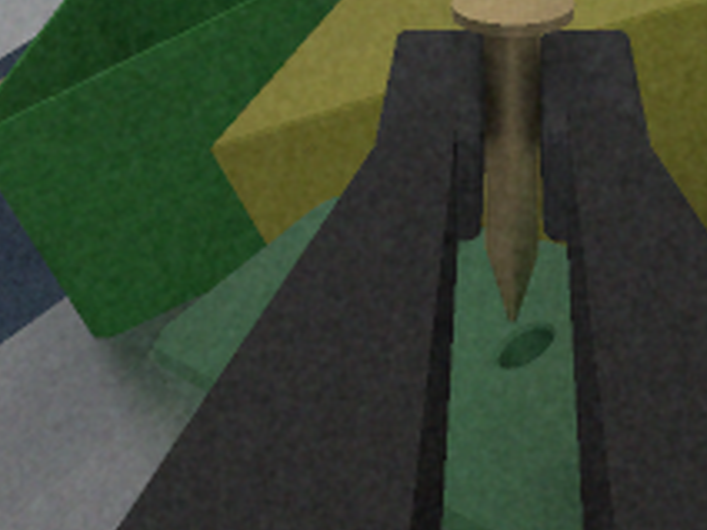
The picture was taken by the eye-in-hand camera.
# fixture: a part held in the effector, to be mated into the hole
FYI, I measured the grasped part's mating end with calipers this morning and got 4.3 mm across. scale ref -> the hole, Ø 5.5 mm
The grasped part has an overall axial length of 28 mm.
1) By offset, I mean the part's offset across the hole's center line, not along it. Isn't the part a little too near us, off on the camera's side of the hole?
Yes
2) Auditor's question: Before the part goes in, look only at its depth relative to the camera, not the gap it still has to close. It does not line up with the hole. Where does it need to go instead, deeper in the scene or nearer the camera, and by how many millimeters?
Deeper in the scene, 10 mm
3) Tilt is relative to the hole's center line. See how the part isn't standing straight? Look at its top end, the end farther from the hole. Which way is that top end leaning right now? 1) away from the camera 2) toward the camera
2
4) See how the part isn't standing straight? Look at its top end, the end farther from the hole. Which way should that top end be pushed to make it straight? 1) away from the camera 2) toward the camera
1
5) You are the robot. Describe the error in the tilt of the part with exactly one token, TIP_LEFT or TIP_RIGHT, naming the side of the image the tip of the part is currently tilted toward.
TIP_LEFT
